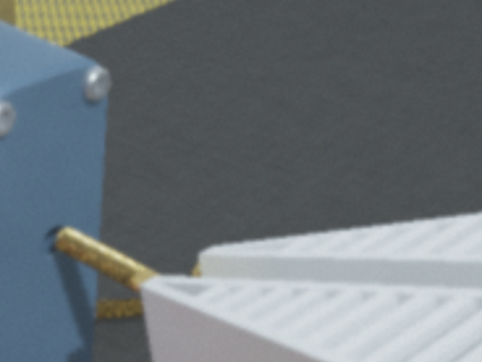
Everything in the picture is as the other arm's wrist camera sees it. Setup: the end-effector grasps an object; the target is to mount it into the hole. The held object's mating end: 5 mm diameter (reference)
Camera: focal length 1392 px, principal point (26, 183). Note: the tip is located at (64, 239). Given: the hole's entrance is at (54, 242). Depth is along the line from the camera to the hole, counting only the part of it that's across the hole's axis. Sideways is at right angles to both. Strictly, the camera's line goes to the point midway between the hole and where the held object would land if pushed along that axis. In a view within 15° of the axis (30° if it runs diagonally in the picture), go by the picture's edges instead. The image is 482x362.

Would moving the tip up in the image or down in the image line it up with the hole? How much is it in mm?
2 mm down
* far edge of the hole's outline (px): (62, 247)
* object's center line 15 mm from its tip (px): (121, 269)
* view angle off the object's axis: 53°
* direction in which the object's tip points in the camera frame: [-0.69, -0.35, 0.63]
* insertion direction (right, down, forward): [-0.67, -0.36, 0.65]
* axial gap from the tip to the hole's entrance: 2 mm
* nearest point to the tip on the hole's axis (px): (61, 246)
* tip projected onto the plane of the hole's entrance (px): (57, 235)
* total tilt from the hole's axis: 2°
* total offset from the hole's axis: 2 mm
